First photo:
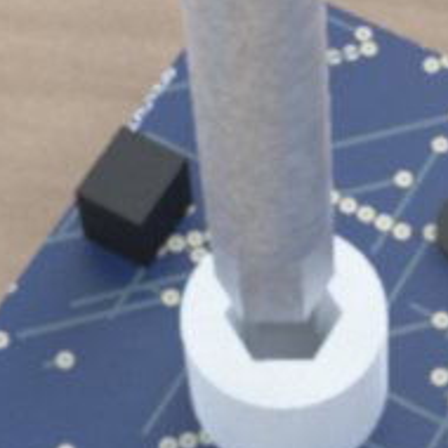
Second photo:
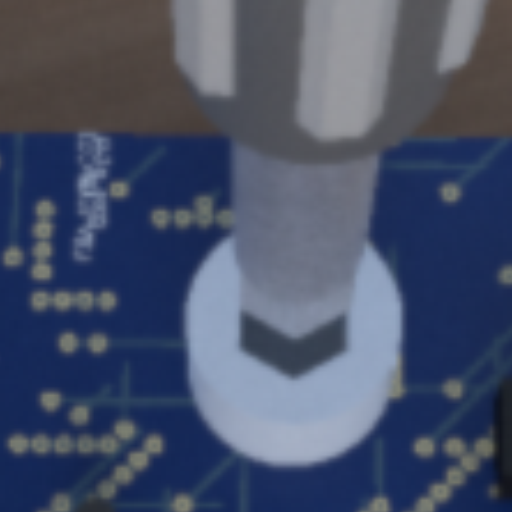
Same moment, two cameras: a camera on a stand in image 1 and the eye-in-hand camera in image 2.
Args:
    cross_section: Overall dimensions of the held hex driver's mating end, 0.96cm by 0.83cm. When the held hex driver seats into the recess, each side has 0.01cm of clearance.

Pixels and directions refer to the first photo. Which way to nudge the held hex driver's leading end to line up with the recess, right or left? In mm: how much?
Right, 0.4 mm
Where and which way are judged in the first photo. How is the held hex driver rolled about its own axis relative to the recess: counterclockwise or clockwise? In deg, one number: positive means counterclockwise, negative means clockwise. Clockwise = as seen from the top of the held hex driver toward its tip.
0
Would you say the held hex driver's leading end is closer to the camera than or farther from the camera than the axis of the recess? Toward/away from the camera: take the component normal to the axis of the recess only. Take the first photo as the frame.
Closer
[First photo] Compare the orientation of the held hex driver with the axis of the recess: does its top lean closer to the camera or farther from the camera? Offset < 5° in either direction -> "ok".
ok
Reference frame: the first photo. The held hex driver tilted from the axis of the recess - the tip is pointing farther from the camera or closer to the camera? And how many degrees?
Closer, 1°
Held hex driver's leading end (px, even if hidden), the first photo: (275, 278)
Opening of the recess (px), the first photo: (283, 313)
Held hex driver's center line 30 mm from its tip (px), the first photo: (257, 63)
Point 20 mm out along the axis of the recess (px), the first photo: (273, 188)
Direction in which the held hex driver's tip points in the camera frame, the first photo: [0.05, 0.61, 0.79]
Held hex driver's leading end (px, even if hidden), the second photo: (295, 280)
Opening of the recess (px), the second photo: (294, 318)
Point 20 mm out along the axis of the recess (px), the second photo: (298, 236)
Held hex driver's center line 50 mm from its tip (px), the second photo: (316, 35)
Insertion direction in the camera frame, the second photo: [-0.03, 0.45, 0.89]
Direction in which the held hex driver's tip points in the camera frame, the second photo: [-0.04, 0.43, 0.90]
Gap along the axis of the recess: 7.3 mm
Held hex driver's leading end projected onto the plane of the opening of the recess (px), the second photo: (293, 308)
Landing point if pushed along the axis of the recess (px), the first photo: (278, 321)
